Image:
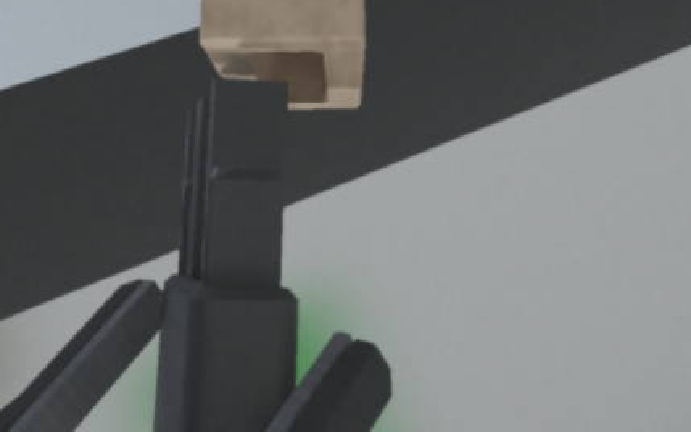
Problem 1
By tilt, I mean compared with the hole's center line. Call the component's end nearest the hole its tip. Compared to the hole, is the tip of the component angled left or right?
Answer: Right.
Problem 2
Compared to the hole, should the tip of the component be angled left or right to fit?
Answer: Left.
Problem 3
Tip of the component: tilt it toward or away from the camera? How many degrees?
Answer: Away, 3°
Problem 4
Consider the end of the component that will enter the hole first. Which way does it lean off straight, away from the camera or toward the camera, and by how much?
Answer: Toward the camera, 3°
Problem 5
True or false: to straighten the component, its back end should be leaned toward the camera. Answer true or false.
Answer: true
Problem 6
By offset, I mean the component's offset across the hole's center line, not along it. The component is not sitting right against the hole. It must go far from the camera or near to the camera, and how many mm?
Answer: Far from the camera, by 4.2 mm.
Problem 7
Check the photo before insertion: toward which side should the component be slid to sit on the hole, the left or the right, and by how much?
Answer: The right, 7.0 mm
